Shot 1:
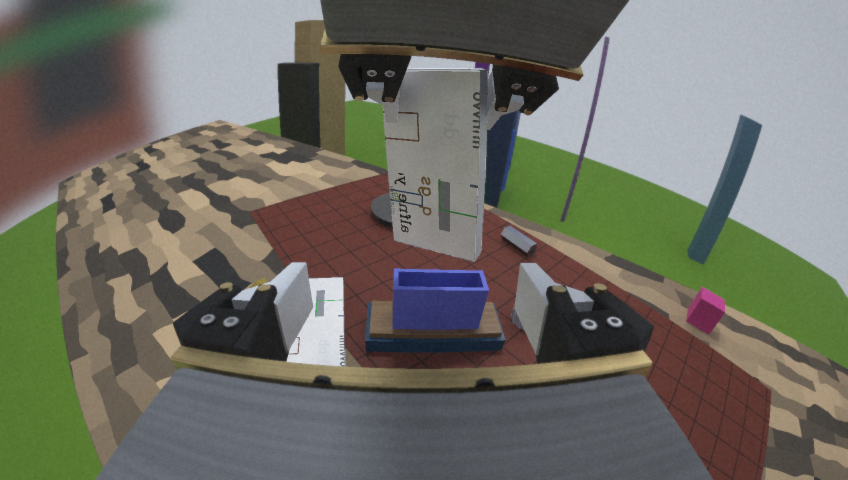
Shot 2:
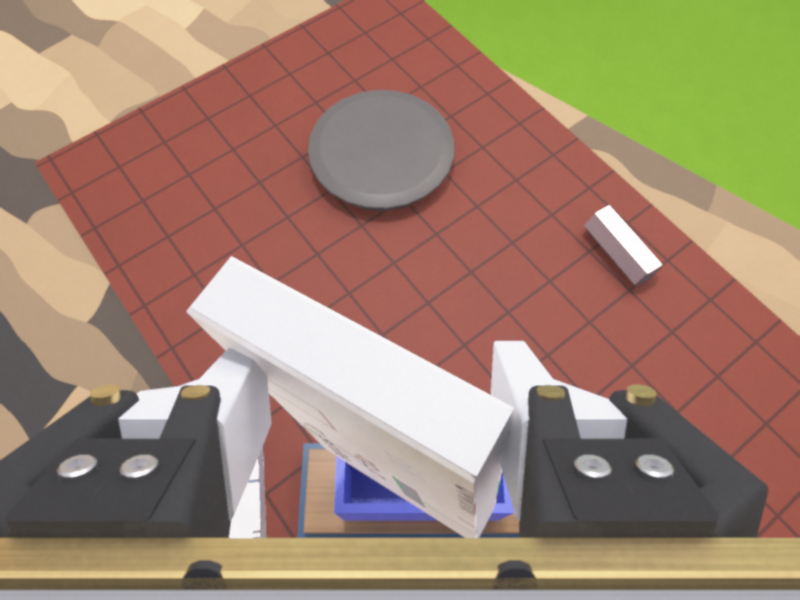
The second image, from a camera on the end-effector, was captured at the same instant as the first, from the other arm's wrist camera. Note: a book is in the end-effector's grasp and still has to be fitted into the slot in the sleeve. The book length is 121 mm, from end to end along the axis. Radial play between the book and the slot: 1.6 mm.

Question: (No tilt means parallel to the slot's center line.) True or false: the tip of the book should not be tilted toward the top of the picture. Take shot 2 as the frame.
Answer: False
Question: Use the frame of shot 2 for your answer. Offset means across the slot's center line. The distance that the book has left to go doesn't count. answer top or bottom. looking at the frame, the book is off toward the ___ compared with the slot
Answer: bottom
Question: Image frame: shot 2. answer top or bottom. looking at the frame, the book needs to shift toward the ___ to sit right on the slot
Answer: top
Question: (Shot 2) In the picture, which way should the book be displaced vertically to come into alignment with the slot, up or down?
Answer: Up
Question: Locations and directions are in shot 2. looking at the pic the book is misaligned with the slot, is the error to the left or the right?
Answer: to the left
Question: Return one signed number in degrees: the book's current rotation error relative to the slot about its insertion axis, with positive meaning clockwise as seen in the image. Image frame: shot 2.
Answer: 31.7
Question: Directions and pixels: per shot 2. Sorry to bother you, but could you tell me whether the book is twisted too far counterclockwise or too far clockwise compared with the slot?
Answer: Clockwise
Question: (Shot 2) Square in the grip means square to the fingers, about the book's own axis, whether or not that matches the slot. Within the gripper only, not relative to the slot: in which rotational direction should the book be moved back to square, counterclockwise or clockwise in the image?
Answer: Counterclockwise
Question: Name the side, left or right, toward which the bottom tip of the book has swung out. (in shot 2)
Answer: right
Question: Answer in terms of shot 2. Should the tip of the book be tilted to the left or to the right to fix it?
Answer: The tip should be tilted to the left.
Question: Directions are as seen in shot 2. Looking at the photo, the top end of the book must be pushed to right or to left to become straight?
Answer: right
